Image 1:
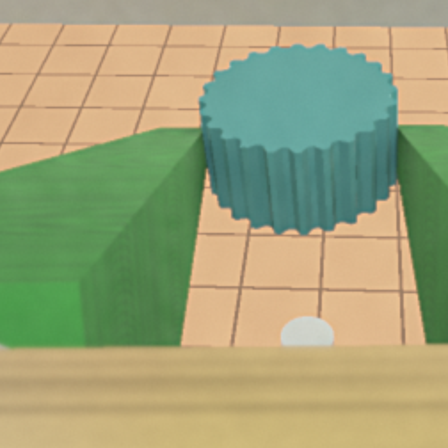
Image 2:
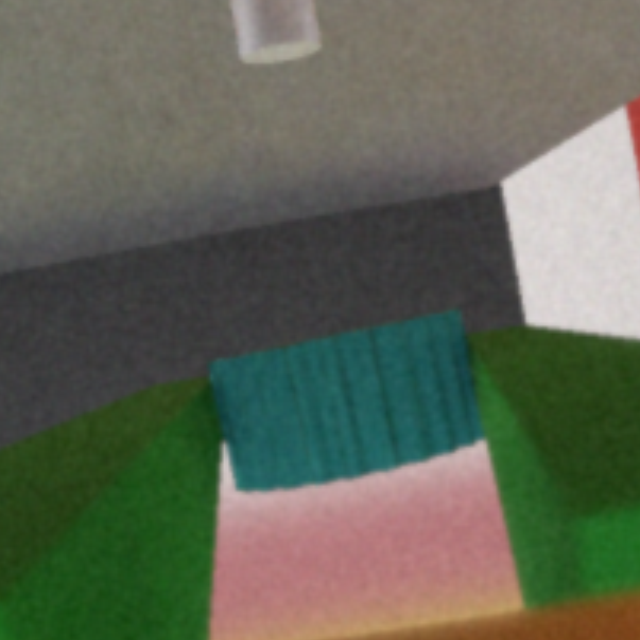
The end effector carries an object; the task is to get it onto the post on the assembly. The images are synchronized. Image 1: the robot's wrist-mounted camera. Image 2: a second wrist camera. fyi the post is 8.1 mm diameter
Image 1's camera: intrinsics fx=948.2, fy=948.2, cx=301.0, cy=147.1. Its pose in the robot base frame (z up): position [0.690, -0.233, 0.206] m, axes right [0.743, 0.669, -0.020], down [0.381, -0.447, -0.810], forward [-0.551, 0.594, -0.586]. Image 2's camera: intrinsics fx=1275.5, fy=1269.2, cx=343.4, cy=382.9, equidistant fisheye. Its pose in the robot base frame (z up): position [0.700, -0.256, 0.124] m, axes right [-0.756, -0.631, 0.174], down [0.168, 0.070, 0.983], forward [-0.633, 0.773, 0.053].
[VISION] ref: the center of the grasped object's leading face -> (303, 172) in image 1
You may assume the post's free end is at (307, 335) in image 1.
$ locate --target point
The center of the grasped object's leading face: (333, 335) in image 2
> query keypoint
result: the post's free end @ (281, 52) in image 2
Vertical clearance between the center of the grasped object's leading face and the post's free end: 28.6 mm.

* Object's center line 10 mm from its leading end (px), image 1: (299, 112)
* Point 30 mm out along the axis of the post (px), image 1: (303, 180)
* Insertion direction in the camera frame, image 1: [0.02, 0.81, 0.59]
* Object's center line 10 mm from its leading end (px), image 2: (354, 432)
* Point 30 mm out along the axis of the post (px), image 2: (334, 350)
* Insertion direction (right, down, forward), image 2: [-0.17, -0.98, -0.05]
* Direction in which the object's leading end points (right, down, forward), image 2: [-0.21, -0.98, -0.05]
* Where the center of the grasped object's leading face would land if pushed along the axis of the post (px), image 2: (284, 59)
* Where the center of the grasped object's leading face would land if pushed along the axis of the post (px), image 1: (306, 318)
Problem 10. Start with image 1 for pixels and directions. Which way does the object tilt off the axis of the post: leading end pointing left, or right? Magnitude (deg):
Right, 2.2 deg
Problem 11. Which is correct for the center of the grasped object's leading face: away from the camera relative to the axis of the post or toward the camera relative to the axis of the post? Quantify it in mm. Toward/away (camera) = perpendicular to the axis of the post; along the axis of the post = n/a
Away, 3.5 mm
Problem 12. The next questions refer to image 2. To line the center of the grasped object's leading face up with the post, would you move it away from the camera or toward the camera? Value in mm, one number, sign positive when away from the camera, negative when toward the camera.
-3.5
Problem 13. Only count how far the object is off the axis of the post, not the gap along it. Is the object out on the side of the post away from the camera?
Yes
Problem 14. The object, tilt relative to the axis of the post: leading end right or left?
Left
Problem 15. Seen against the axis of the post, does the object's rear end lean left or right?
Right
